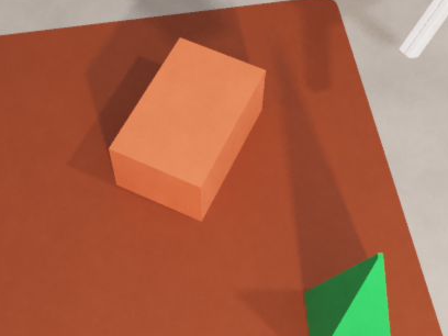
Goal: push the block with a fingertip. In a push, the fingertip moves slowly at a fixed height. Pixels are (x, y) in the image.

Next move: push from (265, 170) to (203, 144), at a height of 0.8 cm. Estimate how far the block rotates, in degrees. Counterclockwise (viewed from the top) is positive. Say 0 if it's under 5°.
0
